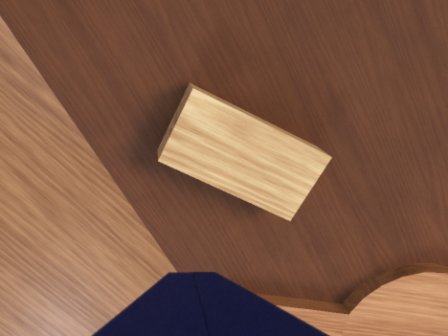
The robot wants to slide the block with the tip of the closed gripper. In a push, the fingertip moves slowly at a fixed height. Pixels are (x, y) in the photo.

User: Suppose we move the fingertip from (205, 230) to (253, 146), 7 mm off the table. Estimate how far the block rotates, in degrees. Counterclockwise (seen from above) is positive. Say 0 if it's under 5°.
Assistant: 25
